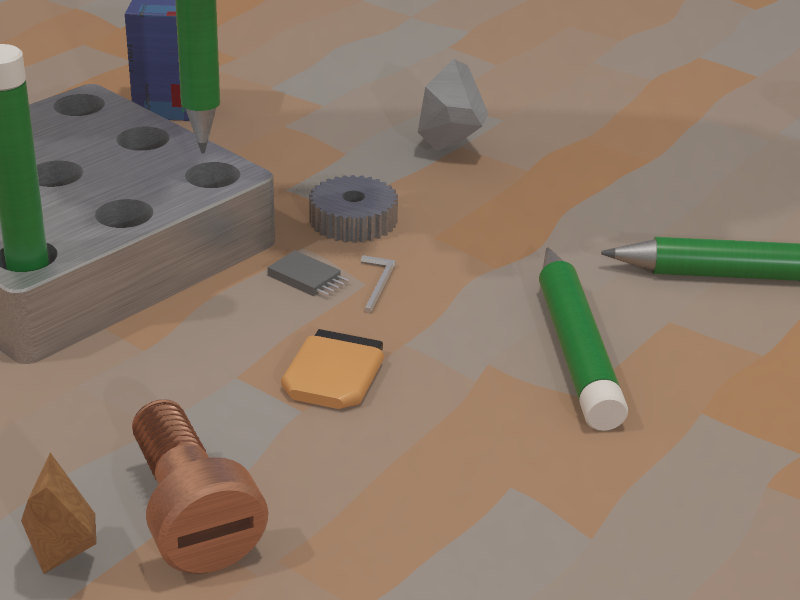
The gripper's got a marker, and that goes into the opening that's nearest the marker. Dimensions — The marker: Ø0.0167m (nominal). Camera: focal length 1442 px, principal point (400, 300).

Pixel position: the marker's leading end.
(203, 152)
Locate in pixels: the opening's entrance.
(212, 174)
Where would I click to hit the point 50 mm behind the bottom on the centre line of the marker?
(197, 44)
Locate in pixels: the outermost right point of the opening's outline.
(240, 173)
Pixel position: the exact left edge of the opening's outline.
(185, 175)
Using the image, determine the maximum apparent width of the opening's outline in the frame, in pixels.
55 px
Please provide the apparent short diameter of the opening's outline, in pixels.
26 px
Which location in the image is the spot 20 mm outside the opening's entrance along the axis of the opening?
(210, 134)
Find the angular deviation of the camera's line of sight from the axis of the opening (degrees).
62 deg
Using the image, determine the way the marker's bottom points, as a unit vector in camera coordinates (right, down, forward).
[-0.03, 0.85, 0.52]
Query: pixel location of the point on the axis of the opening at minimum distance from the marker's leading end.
(211, 149)
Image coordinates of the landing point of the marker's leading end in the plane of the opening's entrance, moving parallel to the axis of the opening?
(204, 178)
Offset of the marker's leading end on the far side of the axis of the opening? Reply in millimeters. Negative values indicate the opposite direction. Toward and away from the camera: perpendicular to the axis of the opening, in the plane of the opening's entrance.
-3.2
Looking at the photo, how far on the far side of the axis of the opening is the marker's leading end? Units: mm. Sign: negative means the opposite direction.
-3.2
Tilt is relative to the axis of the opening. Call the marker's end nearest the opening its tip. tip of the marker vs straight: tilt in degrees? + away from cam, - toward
-2°
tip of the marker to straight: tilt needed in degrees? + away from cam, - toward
+2°
